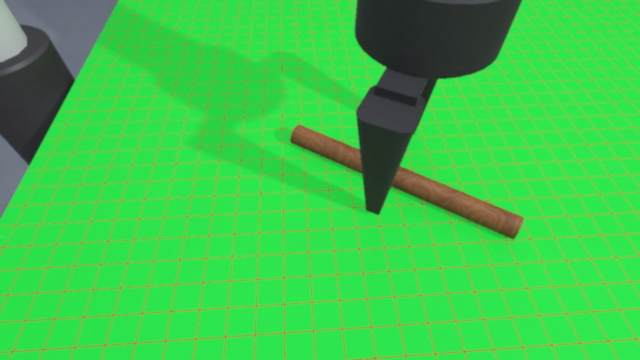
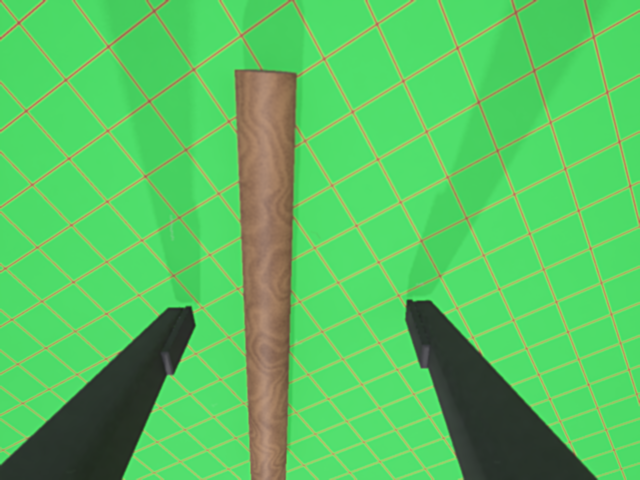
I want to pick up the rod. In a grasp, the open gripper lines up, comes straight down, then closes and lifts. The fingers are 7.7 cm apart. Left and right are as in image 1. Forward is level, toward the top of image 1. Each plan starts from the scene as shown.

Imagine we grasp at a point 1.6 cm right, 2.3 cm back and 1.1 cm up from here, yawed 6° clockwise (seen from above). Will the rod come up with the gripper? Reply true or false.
false

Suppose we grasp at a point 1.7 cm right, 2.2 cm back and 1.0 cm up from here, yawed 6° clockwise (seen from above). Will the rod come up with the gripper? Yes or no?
No

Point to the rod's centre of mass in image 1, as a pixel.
(396, 176)

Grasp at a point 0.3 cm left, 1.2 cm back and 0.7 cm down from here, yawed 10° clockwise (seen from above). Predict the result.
A finger hits the table on the way in.

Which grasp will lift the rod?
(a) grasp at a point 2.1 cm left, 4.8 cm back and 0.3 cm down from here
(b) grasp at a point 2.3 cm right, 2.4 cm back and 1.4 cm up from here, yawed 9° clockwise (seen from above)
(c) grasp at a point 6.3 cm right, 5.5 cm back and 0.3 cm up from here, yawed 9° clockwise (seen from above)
(c)

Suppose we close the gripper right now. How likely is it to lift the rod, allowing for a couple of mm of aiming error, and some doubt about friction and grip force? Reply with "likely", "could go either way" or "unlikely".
likely

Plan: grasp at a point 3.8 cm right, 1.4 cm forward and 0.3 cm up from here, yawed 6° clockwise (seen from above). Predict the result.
A finger hits the rod on the way in.

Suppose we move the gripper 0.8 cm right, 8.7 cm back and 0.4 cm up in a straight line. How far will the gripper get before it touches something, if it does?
About 5.1 cm
